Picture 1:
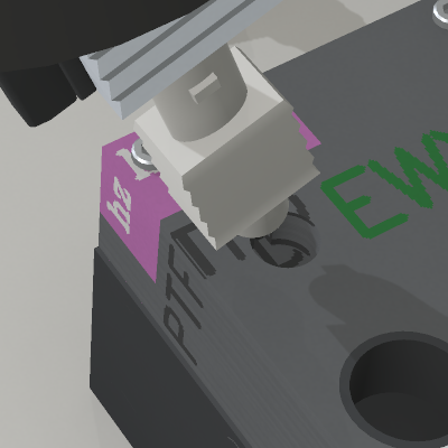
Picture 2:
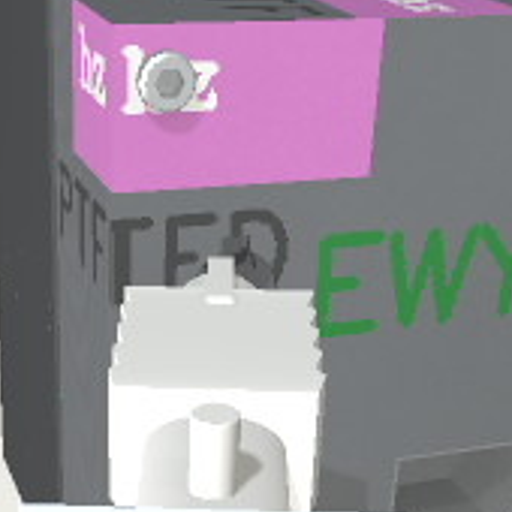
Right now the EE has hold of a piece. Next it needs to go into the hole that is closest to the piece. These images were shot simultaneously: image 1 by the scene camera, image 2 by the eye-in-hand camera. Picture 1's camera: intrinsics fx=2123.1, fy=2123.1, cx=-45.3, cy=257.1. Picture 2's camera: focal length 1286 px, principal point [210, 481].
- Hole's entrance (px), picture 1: [285, 239]
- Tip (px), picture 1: [256, 208]
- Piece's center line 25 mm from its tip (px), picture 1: [217, 129]
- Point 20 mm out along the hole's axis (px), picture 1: [298, 155]
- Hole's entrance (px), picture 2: [233, 295]
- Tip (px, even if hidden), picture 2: [218, 314]
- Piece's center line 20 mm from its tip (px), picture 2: [216, 397]
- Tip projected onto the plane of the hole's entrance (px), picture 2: [191, 285]
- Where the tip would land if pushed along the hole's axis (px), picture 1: [251, 245]
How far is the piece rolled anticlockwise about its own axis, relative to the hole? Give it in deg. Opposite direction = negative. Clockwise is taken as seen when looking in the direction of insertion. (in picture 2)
1
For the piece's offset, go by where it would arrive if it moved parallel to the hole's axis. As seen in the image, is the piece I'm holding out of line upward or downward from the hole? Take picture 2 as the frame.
upward
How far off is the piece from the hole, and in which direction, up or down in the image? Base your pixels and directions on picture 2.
2 mm up
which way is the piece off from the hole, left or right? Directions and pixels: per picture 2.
left
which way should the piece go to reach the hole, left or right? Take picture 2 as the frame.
right
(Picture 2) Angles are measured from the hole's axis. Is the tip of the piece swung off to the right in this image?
Yes.
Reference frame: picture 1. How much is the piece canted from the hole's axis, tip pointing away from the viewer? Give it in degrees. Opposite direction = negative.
14
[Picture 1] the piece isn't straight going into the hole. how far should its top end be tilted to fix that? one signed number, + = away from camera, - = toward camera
+14°
